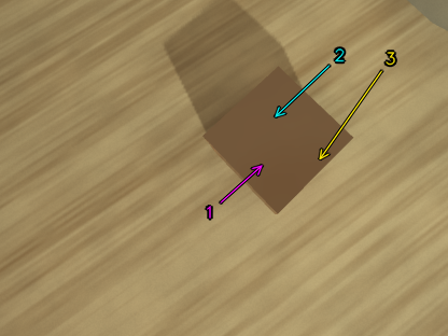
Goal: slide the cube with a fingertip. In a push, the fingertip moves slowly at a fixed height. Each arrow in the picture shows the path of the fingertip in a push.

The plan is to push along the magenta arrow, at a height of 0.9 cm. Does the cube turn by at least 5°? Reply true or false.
false
